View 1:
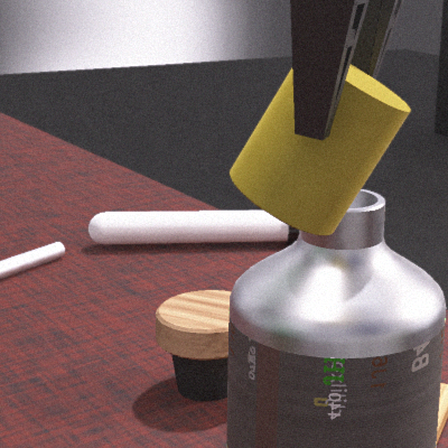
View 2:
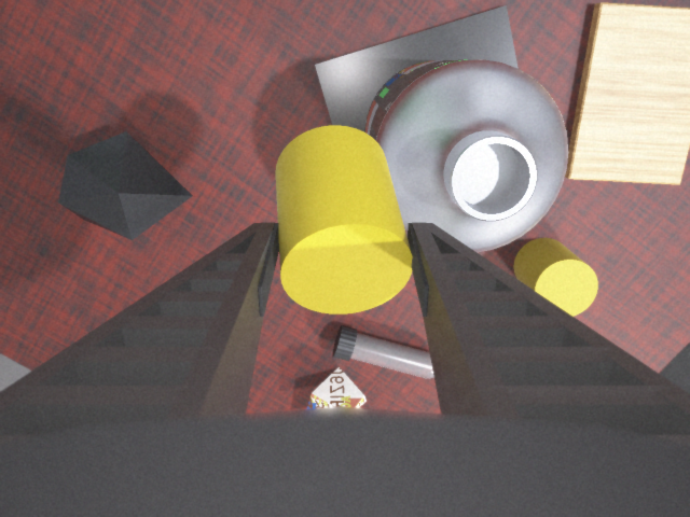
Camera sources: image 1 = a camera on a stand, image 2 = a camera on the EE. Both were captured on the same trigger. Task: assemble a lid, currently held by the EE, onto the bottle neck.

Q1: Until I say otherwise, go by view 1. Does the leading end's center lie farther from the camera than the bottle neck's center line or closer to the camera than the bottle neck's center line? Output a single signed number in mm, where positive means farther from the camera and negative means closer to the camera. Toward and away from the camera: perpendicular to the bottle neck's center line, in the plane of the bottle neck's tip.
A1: -34

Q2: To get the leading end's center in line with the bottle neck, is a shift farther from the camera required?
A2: yes

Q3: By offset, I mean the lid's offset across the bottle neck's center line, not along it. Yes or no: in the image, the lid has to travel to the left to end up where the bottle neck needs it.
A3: No

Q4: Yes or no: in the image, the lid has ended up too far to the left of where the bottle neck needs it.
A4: Yes

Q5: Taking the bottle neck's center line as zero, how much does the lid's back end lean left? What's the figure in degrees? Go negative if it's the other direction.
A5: -28.6

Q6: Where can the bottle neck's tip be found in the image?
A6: [343, 198]

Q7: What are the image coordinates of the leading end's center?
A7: [282, 201]

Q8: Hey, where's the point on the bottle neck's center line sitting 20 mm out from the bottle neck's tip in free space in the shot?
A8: [347, 114]

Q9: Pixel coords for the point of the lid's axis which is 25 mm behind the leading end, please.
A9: [349, 93]

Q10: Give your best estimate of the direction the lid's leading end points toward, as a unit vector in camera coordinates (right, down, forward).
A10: [-0.53, 0.83, 0.17]

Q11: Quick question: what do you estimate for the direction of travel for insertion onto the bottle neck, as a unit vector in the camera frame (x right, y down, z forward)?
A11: [-0.06, 0.97, 0.23]

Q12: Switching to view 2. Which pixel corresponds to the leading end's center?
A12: [331, 172]

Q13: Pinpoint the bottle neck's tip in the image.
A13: [494, 179]

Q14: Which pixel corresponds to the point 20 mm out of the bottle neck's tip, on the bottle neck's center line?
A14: [519, 199]

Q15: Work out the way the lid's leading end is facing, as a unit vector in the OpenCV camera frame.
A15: [-0.11, -0.72, 0.68]

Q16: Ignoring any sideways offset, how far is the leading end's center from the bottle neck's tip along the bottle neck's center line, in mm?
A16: 9 mm

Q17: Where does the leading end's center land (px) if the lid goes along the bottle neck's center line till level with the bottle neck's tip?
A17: [332, 165]

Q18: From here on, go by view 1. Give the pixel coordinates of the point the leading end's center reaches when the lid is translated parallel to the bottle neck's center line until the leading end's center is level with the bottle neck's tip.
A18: [280, 245]
